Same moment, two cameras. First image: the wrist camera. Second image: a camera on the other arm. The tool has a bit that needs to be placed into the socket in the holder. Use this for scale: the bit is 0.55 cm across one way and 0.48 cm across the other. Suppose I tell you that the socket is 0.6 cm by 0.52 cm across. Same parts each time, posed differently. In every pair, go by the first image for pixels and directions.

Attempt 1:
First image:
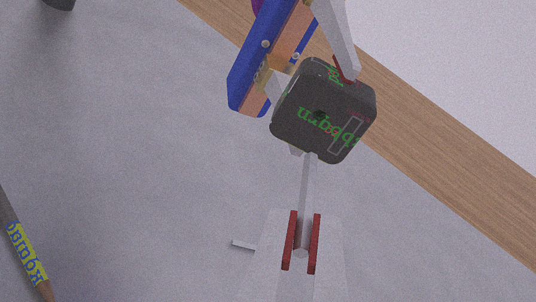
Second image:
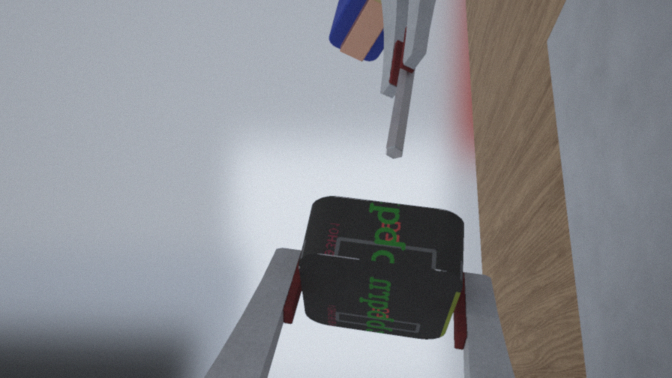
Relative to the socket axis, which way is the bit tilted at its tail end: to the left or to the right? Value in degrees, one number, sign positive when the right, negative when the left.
1
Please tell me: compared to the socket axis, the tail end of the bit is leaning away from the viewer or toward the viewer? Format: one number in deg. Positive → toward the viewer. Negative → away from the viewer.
-2
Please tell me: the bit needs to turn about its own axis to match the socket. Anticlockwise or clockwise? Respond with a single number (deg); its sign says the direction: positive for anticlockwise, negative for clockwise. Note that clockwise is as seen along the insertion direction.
-1
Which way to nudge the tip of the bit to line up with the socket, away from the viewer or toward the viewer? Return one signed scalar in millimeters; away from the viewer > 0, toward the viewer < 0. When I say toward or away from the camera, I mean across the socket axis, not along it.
-2
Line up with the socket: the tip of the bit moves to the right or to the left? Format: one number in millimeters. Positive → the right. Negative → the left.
1
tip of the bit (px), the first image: [311, 157]

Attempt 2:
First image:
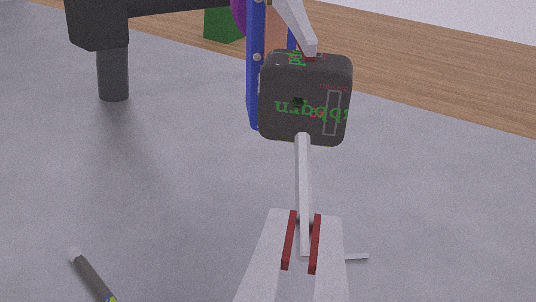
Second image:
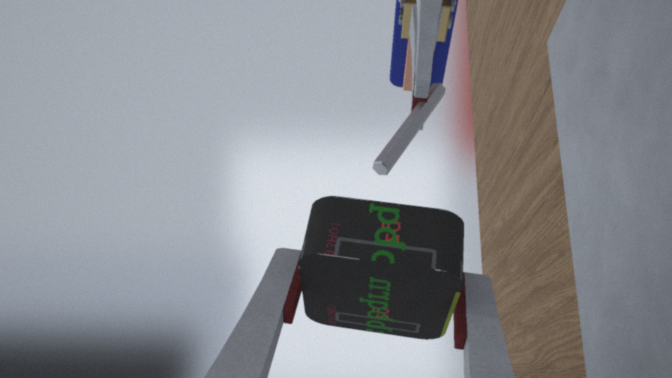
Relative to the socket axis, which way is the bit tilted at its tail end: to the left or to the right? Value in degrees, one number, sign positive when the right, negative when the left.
10
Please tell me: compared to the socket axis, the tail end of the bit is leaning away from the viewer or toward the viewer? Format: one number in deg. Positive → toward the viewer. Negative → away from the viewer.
-19
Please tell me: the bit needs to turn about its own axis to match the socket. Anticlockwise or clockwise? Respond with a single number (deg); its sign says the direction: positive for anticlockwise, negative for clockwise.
-5
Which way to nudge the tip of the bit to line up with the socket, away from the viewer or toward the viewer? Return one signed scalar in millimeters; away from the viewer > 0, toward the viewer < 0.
2
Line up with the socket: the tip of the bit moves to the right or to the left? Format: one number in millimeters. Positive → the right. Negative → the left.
-4
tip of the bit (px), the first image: [302, 135]
